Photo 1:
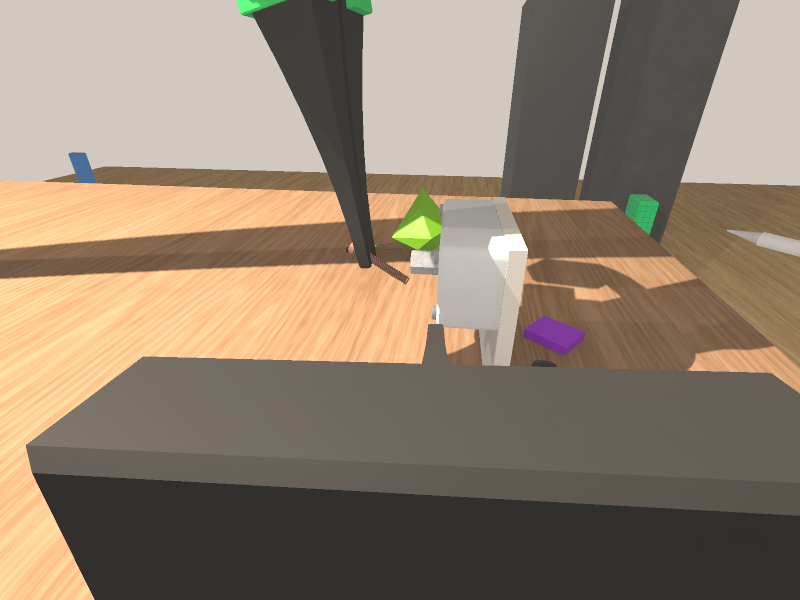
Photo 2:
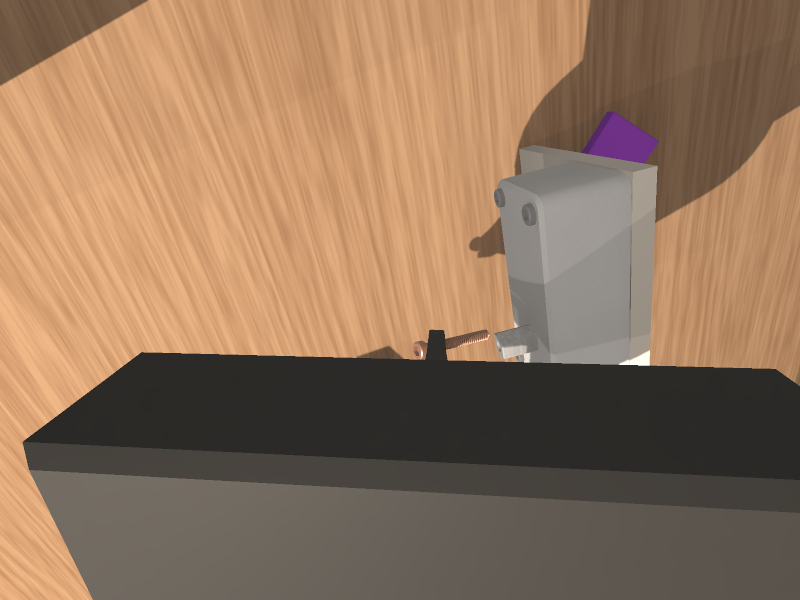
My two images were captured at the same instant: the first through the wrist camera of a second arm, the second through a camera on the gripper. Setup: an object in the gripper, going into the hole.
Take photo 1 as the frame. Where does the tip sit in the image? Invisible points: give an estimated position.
[407, 281]
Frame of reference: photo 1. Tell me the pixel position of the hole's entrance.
[411, 261]
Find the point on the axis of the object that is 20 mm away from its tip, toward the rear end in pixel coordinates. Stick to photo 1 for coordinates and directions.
[370, 257]
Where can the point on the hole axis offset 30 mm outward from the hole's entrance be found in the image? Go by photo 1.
[343, 258]
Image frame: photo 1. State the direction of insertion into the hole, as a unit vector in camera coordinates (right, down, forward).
[0.99, 0.05, -0.11]
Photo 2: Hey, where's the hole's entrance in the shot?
[498, 346]
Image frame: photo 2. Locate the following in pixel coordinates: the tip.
[486, 334]
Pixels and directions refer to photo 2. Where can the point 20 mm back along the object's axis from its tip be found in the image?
[442, 345]
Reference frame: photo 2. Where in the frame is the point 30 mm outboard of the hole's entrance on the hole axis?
[414, 367]
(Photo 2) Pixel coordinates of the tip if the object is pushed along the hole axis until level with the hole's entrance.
[490, 333]
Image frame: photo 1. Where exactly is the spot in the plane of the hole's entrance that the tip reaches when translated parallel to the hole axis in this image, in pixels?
[411, 281]
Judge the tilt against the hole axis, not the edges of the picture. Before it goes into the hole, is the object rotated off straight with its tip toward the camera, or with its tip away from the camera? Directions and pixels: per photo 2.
It's rotated with its tip away from the camera.
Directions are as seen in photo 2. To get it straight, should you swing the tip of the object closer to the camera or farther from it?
closer
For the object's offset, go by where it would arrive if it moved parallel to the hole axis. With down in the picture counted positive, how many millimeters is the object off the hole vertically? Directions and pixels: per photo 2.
-5.0 mm
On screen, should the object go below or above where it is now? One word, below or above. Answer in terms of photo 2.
below
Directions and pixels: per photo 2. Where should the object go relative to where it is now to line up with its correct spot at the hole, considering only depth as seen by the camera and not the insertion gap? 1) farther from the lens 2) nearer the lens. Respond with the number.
2
